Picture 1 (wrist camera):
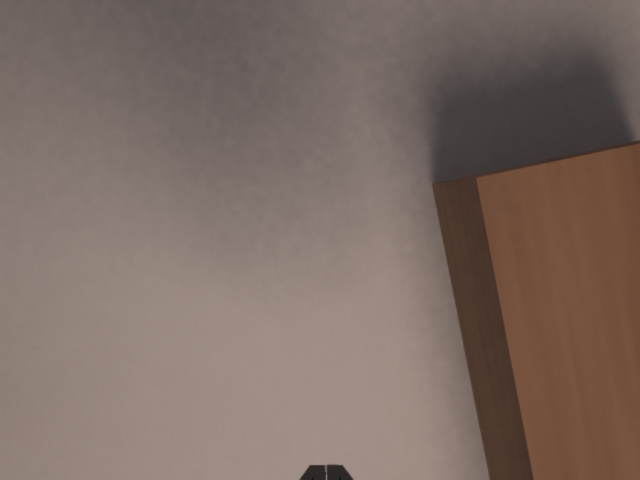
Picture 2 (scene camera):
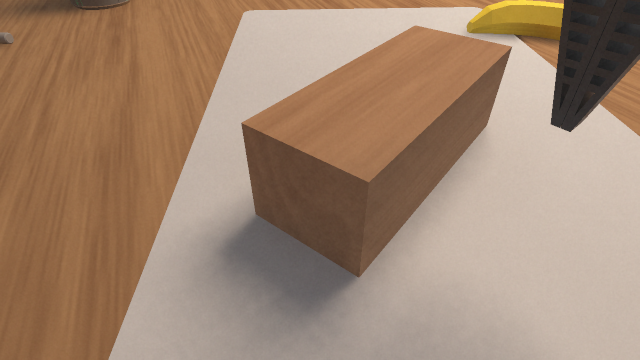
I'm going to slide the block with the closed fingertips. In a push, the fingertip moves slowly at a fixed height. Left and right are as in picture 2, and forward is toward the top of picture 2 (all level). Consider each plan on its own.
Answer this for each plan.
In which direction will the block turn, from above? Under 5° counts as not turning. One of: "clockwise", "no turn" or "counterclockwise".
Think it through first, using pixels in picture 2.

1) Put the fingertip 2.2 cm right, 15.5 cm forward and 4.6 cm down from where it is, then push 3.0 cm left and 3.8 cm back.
Center of mass: (393, 124)
Path: (467, 67) to (439, 91)
The line of the push goes through the center of mass.
That leaves almost no lever to turn it.
Answer: no turn

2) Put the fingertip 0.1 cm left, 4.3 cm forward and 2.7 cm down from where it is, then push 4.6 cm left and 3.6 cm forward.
Center of mass: (393, 124)
Path: (497, 124) to (393, 91)
Looking along the push, its line passes 1.0 cm right of the center of mass.
Pushing on the right turns it counterclockwise.
Answer: counterclockwise
